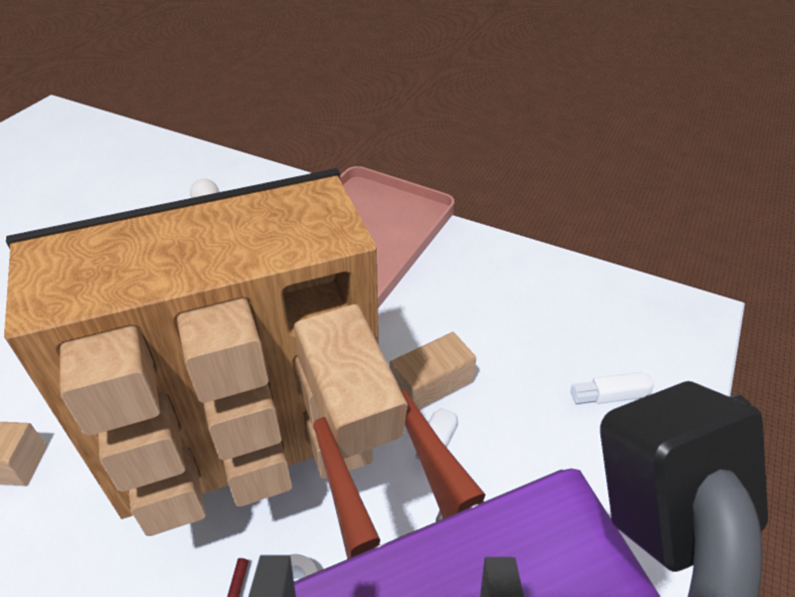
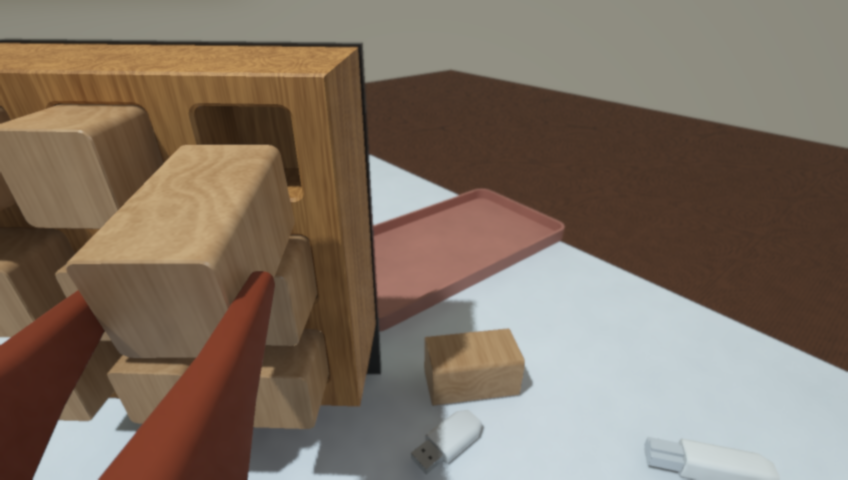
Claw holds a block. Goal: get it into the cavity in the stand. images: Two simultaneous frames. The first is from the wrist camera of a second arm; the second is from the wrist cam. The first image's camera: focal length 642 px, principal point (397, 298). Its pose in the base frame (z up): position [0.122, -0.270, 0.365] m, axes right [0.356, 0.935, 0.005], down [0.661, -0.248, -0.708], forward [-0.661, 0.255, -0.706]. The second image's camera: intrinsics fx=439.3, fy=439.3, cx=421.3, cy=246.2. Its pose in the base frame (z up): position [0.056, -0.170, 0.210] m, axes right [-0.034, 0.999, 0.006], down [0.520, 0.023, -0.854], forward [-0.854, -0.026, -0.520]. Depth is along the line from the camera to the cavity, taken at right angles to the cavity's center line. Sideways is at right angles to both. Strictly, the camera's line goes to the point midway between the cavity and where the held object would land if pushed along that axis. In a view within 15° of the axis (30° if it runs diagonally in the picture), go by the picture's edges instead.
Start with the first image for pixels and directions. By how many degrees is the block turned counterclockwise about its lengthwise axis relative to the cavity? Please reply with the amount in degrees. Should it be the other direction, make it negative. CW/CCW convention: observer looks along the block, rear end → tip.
0
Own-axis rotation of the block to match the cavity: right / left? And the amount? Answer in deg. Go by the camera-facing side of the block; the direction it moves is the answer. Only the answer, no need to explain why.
0°
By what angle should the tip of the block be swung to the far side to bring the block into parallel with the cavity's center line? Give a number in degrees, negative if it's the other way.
7
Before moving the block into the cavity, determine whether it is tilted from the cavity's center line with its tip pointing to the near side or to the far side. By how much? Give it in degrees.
near side, 7°
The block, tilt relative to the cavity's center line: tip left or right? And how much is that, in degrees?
left, 1°
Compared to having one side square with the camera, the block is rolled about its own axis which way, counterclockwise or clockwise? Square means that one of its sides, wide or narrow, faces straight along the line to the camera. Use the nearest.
clockwise
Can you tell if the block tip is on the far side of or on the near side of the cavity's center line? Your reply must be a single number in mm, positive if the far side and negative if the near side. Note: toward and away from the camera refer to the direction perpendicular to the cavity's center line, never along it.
6.7
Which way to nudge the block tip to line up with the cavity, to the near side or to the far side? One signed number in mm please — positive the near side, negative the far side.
6.7
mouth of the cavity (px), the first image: (319, 304)
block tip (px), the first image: (327, 332)
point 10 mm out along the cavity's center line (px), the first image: (326, 320)
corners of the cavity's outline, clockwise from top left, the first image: (282, 288), (350, 271), (353, 319), (290, 336)
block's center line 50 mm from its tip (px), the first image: (369, 427)
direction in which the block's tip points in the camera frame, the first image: [-0.40, -0.72, 0.56]
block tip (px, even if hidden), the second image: (240, 189)
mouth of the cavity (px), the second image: (248, 155)
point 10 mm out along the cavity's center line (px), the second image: (236, 166)
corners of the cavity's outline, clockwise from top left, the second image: (189, 106), (288, 107), (302, 199), (213, 197)
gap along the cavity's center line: 10.9 mm
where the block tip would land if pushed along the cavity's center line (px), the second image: (253, 175)
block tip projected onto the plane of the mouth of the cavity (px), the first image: (320, 315)
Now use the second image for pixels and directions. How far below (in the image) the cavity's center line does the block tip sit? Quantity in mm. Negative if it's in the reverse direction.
5.2
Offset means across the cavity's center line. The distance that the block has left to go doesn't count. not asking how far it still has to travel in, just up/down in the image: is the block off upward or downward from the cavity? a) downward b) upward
a
